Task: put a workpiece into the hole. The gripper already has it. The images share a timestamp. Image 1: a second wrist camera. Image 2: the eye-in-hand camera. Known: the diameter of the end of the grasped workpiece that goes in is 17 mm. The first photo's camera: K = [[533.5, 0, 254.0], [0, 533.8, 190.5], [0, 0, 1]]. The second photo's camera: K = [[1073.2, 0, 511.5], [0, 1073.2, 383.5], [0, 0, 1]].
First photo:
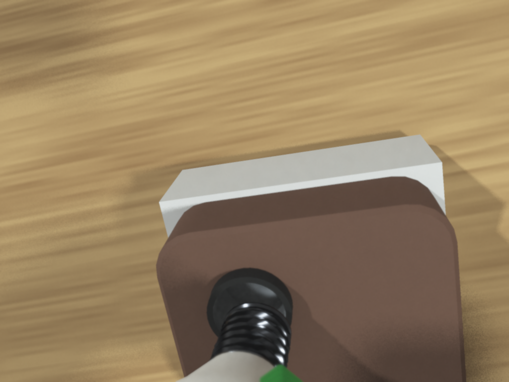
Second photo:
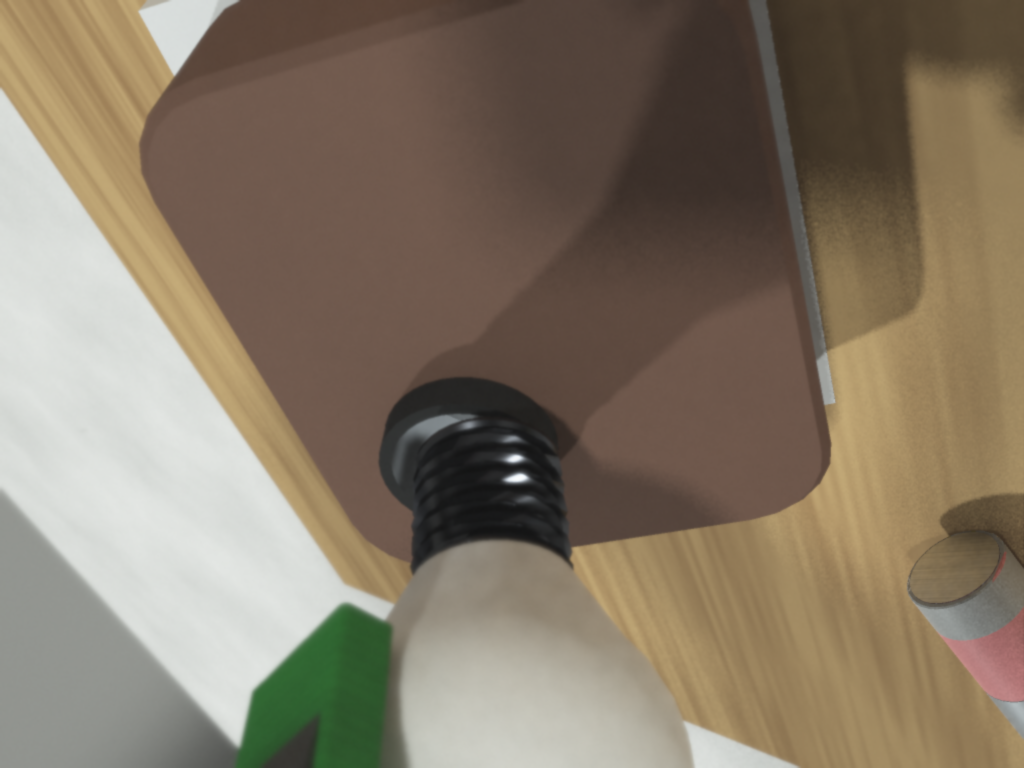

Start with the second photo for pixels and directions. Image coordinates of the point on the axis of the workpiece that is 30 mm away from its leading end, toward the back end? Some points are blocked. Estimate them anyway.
[498, 708]
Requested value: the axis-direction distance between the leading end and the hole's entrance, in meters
0.001 m
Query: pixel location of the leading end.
[487, 463]
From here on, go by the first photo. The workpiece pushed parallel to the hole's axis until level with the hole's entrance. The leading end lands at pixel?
[258, 325]
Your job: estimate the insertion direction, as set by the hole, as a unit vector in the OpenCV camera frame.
[0.10, -0.34, 0.93]
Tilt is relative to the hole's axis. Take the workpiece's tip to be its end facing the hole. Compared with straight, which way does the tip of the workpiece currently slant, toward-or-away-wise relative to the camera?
Toward the camera
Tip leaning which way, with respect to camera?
Toward the camera.
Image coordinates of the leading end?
[257, 328]
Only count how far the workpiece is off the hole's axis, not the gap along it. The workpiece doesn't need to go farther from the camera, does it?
No, it doesn't.
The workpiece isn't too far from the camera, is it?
Yes, it is.
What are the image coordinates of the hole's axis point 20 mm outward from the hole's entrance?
[238, 369]
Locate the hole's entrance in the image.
[249, 315]
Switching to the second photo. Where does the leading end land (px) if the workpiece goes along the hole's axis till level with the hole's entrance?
[488, 455]
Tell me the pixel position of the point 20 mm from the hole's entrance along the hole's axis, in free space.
[446, 611]
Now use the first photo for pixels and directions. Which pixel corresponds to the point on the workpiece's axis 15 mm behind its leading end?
[245, 375]
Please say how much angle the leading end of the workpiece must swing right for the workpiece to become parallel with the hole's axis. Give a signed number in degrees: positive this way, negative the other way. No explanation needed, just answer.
-4
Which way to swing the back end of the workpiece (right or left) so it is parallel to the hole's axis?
Right
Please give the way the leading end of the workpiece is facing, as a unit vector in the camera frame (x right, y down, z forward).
[0.18, -0.44, 0.88]
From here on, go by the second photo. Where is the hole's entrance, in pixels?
[467, 469]
